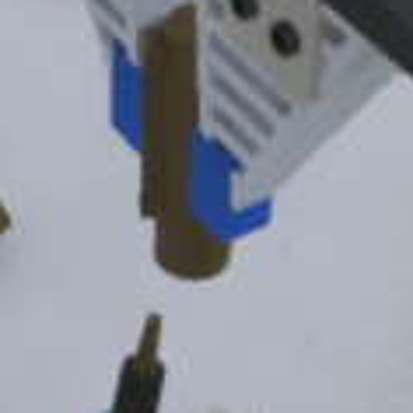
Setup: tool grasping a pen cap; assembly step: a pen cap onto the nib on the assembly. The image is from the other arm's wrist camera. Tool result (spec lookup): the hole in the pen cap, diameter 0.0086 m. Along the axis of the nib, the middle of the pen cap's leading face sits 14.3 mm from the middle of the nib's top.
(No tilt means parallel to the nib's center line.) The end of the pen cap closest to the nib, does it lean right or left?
It leans right.

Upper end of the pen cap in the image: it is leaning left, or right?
left

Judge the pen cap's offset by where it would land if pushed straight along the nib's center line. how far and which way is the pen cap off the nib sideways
3.4 mm right

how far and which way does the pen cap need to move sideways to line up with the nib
3.4 mm left

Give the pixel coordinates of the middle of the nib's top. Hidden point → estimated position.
[154, 317]

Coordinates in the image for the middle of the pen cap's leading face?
[191, 254]

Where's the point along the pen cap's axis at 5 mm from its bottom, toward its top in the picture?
[193, 230]

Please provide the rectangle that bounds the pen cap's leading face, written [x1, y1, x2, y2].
[153, 227, 230, 282]

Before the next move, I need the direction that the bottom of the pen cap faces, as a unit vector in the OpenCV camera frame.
[0.08, 0.74, 0.67]

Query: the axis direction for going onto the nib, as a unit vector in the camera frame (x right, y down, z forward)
[-0.05, 0.79, 0.61]

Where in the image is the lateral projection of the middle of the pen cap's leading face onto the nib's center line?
[170, 247]

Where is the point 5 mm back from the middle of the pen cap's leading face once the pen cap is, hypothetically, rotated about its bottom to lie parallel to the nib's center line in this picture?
[197, 229]

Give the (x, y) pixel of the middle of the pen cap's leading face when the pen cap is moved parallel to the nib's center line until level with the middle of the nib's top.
[175, 325]
